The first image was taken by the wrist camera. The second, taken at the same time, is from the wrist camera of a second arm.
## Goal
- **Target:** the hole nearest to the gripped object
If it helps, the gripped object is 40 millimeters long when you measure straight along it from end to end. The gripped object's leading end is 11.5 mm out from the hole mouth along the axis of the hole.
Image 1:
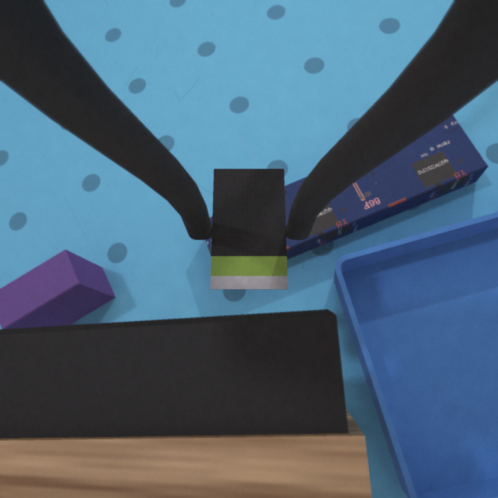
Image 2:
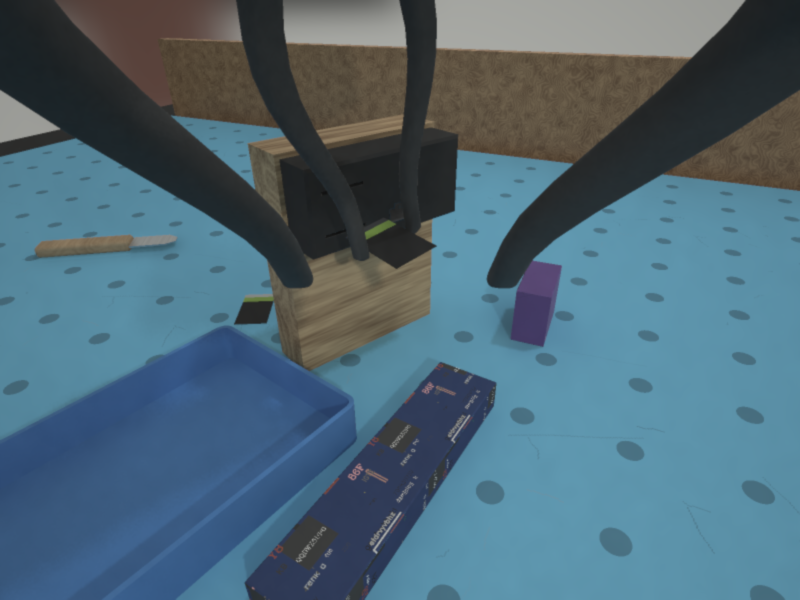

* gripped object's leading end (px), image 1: [249, 289]
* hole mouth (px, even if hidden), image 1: [265, 330]
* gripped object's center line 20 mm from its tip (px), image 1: [249, 225]
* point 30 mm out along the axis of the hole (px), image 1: [260, 233]
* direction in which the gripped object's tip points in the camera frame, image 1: [0.00, 0.95, -0.31]
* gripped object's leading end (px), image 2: [365, 227]
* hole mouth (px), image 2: [346, 230]
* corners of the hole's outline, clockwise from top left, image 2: [325, 235], [365, 223], [365, 225], [325, 238]
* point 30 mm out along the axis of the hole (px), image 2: [383, 250]
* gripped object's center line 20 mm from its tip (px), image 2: [389, 241]
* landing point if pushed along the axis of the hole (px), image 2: [351, 220]
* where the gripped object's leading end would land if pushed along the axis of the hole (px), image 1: [250, 329]
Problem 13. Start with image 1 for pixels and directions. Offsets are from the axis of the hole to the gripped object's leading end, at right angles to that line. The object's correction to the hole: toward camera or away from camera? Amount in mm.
Away from camera, 3.9 mm.
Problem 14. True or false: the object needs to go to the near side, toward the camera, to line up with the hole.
False
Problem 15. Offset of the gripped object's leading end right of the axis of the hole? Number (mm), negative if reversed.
-4.2
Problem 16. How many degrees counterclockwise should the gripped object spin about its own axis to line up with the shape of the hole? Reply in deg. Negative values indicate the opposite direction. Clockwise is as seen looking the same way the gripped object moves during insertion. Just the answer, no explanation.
-10
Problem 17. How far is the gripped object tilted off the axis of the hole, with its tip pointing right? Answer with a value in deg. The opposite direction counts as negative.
-2
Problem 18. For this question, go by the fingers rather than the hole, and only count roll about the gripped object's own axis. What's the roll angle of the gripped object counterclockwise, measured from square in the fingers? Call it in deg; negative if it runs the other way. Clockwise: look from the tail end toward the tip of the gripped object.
0
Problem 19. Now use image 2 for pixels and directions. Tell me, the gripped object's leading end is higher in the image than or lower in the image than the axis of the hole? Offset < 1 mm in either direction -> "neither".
higher
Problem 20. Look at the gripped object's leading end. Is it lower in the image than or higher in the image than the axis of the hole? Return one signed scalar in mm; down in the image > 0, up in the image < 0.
-5.7
